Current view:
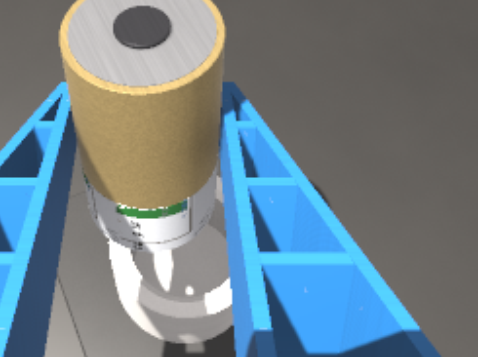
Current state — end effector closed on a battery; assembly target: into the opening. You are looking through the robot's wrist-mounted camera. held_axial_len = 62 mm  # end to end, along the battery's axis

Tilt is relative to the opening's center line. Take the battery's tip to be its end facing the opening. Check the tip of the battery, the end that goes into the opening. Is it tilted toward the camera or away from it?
Toward the camera

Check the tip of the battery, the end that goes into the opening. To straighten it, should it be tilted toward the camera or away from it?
Away from it

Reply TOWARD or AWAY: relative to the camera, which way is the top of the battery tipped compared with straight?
AWAY

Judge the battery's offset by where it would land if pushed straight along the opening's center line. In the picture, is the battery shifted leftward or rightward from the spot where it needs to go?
It's shifted leftward.

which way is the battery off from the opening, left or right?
left

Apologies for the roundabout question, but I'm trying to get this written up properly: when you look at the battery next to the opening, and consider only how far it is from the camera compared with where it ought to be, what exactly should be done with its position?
Move it farther from the camera
